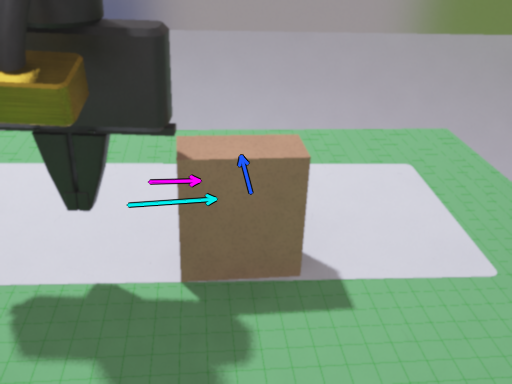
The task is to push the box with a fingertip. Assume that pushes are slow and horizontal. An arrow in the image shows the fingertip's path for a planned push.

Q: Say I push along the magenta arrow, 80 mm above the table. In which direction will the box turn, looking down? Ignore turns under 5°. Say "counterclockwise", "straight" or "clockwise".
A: counterclockwise
